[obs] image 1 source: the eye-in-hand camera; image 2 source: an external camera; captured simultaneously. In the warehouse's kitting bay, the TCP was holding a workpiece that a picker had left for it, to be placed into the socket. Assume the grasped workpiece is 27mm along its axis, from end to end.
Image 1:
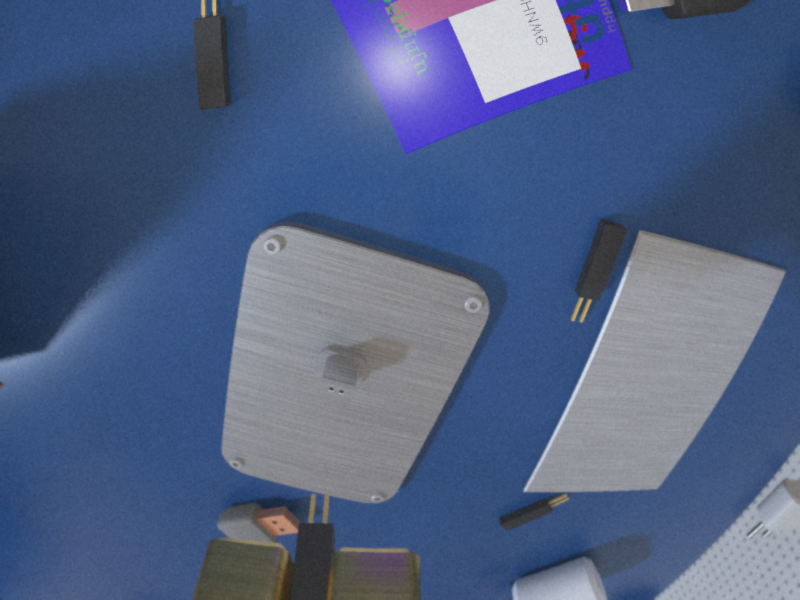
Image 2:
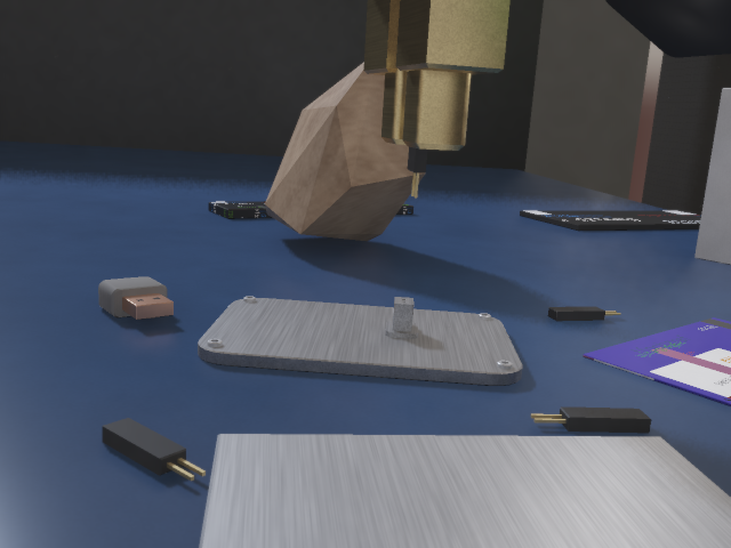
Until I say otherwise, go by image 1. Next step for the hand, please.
Tilt the workpiece's tail end 2 degrees to the left, pivoting on its tip. Turn it 18 degrees clockwise, as seen from its tail end. Move the workpiece 0.5 mm further from the camera. Then slide it straight in.
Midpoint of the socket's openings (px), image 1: (336, 390)
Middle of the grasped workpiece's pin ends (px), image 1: (320, 495)
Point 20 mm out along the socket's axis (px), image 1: (326, 452)
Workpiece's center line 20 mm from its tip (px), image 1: (312, 589)
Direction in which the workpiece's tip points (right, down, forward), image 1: [-0.04, -0.49, 0.87]
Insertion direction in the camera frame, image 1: [0.00, -0.49, 0.87]
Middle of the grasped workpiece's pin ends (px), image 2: (414, 196)
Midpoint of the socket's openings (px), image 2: (404, 300)
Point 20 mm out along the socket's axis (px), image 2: (409, 235)
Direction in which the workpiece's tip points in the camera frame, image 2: [-0.07, 0.96, 0.26]
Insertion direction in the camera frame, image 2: [-0.06, 0.97, 0.22]
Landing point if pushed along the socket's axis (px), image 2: (405, 300)
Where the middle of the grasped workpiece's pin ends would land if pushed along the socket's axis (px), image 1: (337, 389)
